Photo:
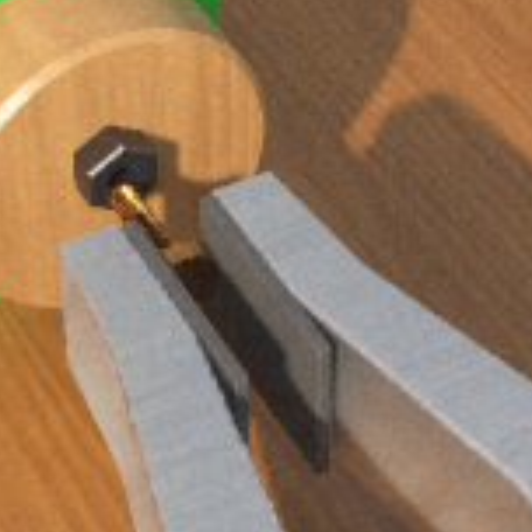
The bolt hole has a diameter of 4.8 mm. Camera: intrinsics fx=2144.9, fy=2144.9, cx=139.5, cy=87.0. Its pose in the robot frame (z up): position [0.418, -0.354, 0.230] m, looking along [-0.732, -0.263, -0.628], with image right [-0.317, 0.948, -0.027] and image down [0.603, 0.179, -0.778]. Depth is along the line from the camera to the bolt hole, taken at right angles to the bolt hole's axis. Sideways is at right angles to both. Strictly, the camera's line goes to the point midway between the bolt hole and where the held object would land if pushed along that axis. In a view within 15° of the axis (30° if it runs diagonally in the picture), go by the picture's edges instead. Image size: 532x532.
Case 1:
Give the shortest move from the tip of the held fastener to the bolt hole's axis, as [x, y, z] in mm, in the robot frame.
[-0.9, 1.0, 0.5]
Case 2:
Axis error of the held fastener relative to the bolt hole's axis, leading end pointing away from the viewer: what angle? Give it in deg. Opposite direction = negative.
+1
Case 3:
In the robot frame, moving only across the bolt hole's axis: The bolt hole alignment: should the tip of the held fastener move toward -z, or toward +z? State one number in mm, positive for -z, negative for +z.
-0.5
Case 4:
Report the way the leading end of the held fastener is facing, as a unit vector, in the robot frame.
[-0.72, -0.69, -0.02]
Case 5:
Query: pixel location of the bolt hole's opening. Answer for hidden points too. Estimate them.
(124, 180)
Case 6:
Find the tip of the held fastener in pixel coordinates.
(122, 196)
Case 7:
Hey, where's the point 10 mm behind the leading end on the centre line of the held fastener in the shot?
(154, 240)
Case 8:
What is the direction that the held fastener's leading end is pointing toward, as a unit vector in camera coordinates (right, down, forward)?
[-0.43, -0.54, 0.72]
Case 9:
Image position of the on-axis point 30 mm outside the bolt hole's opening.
(225, 320)
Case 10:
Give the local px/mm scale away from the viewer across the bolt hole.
5.0
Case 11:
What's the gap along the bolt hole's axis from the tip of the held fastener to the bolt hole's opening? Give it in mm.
2.2 mm
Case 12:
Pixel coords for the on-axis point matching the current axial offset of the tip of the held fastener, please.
(131, 190)
